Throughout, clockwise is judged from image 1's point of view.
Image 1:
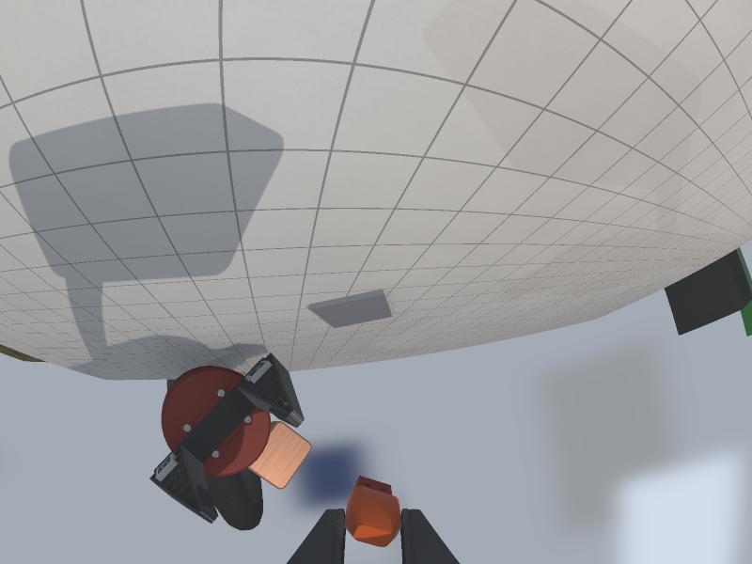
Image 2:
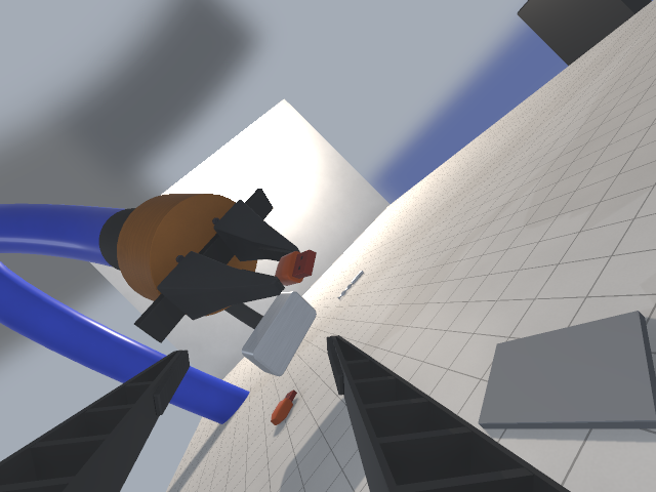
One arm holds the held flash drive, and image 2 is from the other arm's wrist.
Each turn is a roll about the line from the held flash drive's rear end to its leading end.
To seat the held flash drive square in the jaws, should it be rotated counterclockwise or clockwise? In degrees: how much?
counterclockwise, 21 degrees

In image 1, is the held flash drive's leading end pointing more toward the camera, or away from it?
away
